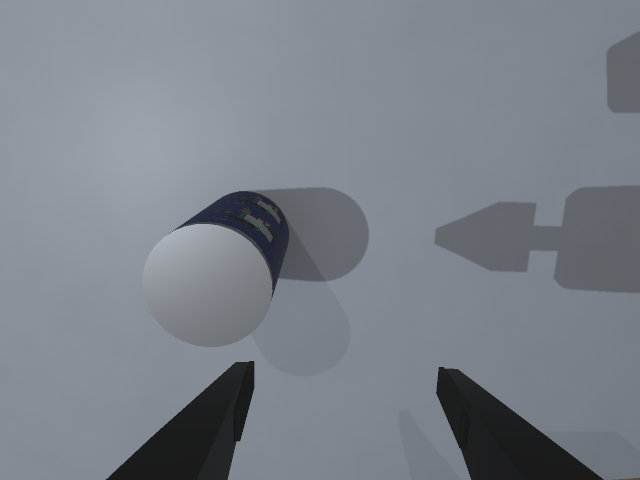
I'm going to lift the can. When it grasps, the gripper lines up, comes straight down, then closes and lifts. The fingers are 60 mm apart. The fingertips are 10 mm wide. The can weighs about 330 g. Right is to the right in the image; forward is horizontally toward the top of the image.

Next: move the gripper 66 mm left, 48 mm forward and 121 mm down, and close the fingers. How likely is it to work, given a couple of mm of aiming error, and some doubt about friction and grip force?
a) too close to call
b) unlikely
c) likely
b

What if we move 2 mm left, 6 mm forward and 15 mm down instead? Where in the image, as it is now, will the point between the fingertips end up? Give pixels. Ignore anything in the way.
[337, 340]

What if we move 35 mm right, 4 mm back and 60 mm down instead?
[416, 317]

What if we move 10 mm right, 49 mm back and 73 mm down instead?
[357, 389]

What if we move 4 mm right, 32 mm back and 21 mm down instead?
[353, 423]
